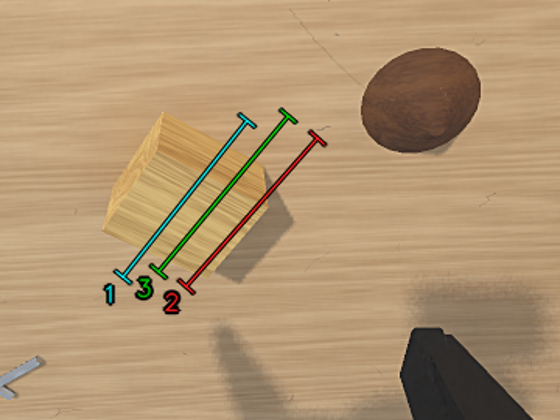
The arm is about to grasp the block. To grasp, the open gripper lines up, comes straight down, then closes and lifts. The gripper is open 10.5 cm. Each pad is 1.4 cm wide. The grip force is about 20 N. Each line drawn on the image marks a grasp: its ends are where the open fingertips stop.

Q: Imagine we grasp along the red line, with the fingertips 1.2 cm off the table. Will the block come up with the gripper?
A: Yes
